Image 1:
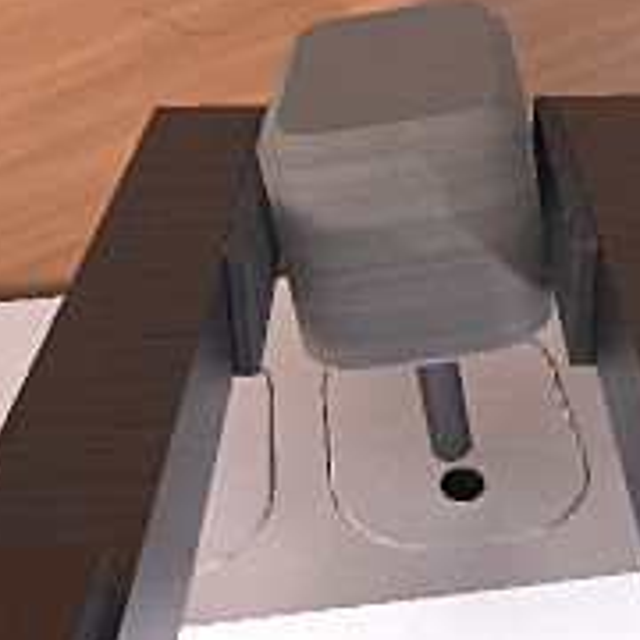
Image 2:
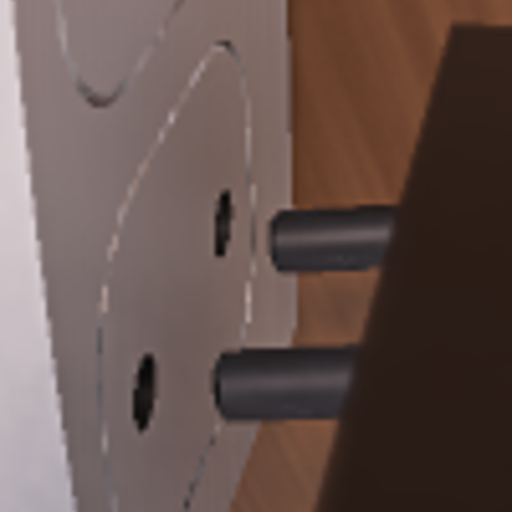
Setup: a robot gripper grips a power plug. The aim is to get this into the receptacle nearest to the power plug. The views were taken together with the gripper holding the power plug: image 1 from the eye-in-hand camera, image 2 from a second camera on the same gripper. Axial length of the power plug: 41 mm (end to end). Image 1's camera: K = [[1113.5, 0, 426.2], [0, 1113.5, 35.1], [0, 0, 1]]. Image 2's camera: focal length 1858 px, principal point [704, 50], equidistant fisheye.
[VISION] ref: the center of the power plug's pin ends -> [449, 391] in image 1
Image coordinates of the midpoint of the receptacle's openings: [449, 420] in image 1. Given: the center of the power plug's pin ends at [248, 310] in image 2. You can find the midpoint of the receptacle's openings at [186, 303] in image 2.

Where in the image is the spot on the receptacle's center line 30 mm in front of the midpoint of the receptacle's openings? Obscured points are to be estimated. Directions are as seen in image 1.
[448, 194]
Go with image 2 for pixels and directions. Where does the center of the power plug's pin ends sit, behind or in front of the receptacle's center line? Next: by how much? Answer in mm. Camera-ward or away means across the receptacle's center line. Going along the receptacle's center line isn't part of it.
0.0 mm
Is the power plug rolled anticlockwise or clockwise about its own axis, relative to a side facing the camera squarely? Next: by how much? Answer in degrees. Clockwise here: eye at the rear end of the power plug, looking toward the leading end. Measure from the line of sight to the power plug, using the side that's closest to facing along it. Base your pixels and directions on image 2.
28° anticlockwise
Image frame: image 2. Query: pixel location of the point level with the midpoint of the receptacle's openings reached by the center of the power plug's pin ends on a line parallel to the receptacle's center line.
[186, 303]
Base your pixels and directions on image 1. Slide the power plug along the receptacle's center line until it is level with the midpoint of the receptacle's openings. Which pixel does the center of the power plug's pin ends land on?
[449, 419]
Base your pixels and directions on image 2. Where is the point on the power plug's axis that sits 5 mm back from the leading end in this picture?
[324, 306]
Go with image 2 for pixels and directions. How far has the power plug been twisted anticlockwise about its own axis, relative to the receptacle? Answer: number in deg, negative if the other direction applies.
-6
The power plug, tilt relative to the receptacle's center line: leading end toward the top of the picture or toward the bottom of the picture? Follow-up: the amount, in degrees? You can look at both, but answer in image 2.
9° down
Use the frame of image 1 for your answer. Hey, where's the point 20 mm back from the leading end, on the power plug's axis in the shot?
[421, 237]
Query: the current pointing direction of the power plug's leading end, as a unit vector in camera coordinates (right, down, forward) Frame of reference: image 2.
[-1.00, 0.07, -0.01]
